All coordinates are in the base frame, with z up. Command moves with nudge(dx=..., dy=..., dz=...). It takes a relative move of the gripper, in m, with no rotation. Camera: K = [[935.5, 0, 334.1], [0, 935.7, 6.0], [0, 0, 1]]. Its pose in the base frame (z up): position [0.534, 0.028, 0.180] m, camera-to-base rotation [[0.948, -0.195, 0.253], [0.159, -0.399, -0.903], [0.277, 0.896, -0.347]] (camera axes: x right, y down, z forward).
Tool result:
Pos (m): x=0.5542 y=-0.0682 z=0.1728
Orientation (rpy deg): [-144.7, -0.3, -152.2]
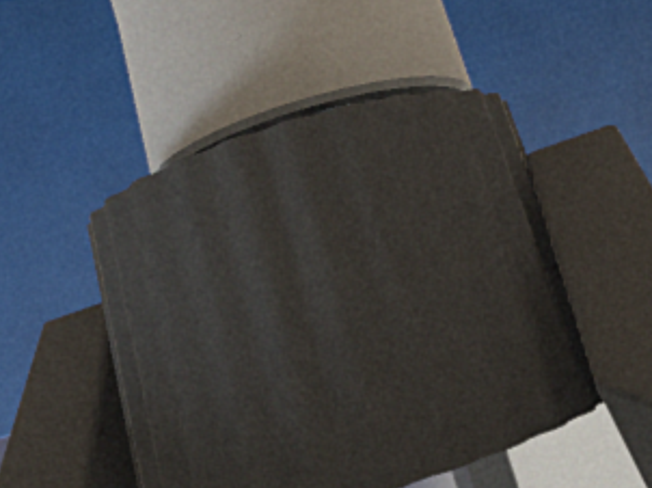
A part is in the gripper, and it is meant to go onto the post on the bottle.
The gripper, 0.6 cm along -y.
nudge(dx=0.0000, dy=-0.0060, dz=0.0000)
